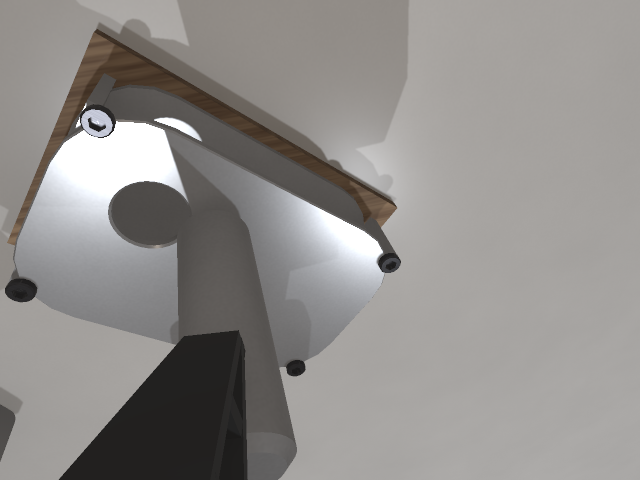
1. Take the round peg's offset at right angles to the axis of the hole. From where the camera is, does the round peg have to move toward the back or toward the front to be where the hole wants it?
front
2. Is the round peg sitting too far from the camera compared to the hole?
Yes
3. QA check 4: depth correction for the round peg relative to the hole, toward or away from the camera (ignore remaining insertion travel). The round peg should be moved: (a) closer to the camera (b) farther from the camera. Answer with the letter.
a
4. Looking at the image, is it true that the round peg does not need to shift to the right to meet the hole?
Yes
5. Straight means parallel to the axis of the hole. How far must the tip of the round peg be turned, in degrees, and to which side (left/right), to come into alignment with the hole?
2.8 degrees, right
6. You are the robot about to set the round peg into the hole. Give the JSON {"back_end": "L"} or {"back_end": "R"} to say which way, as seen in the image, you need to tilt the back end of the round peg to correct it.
{"back_end": "L"}
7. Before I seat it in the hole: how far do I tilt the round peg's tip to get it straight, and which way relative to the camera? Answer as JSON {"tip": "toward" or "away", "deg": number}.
{"tip": "away", "deg": 3.3}
